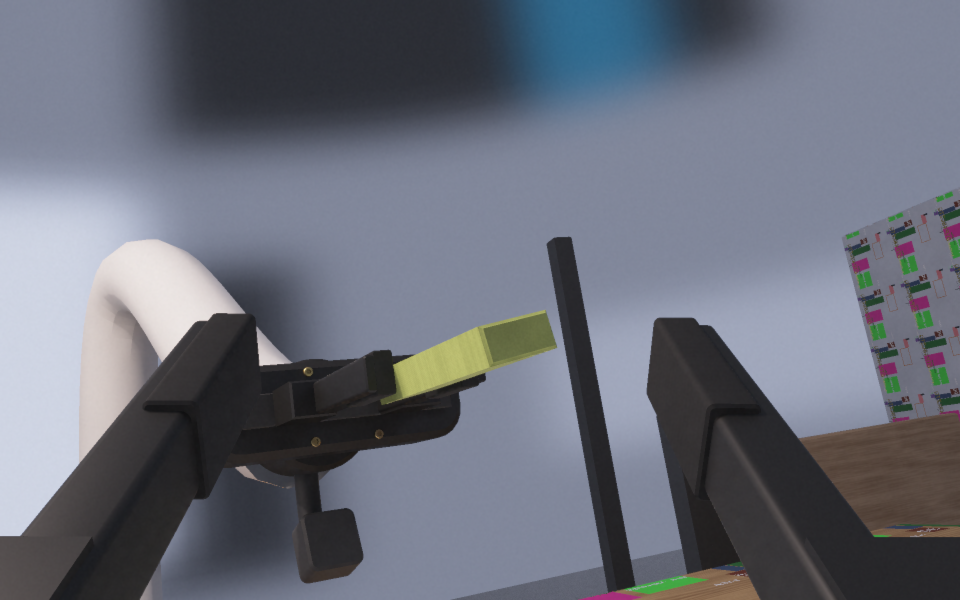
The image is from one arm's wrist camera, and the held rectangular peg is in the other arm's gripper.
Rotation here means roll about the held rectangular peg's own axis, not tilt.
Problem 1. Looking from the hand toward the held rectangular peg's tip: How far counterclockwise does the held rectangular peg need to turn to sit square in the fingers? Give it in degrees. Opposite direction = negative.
9.6
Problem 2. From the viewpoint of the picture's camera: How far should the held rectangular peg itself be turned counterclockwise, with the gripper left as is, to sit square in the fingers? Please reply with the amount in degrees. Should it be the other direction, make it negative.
-9.6
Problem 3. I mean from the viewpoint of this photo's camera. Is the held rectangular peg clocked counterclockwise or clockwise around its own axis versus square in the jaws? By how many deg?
9.6 degrees counterclockwise
